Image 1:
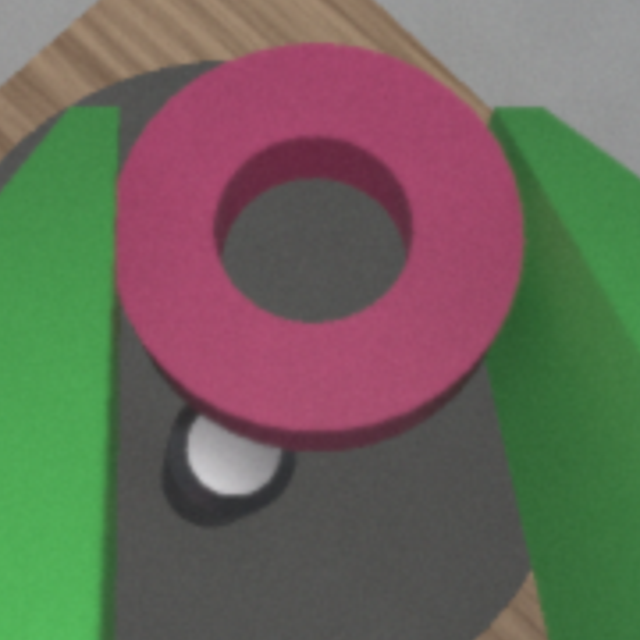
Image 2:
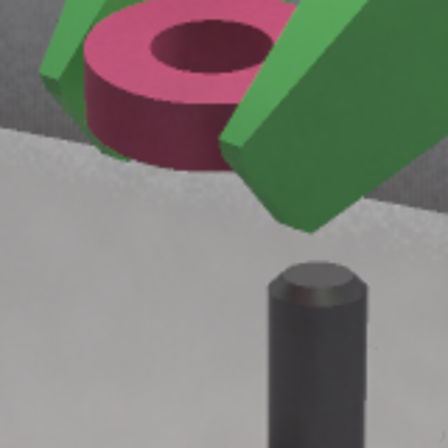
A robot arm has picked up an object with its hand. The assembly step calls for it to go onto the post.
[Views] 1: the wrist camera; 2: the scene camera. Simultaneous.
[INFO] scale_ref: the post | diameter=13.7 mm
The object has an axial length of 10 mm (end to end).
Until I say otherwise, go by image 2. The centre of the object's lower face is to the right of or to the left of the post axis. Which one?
left
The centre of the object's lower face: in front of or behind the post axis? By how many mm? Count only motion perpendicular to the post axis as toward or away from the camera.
5 mm in front
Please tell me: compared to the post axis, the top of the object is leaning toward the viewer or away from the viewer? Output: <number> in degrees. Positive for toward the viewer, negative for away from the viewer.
9
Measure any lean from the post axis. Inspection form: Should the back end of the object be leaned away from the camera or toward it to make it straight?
The back end should be leaned 9° away from the camera.
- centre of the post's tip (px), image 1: (234, 447)
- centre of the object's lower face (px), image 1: (313, 263)
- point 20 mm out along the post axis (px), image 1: (248, 429)
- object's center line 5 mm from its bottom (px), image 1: (312, 246)
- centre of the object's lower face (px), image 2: (211, 113)
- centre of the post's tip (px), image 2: (317, 274)
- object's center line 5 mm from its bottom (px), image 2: (211, 80)
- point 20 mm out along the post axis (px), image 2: (319, 136)
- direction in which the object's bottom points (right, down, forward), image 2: [0.05, 0.86, 0.52]
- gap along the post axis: 25 mm
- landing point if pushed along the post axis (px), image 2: (212, 287)
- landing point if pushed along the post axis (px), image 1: (284, 313)
